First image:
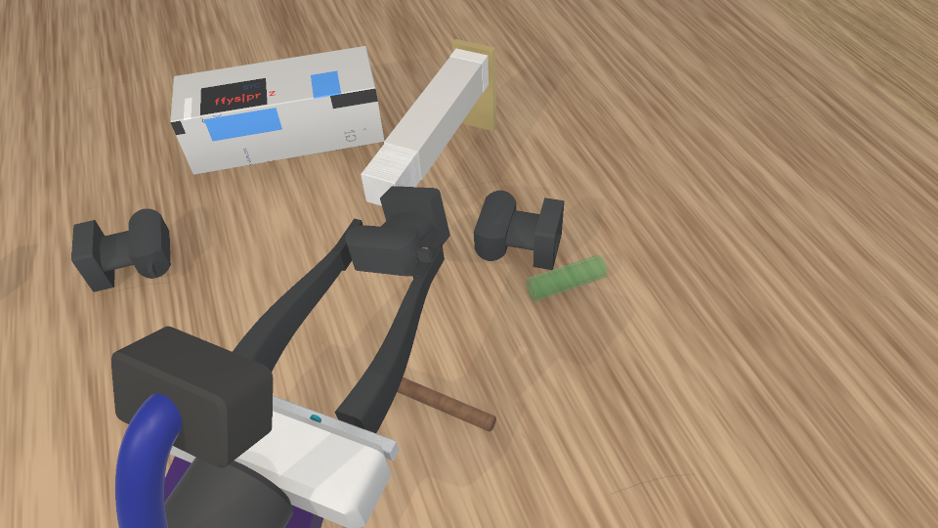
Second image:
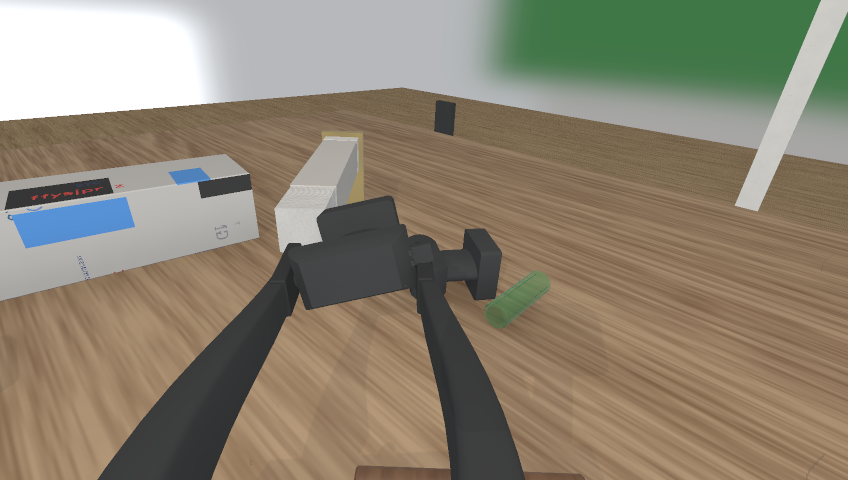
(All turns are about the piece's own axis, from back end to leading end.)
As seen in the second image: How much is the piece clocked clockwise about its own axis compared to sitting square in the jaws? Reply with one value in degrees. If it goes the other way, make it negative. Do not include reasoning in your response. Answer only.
-12
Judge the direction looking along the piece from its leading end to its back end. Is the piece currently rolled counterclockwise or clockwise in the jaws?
Clockwise
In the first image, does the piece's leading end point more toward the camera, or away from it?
Away
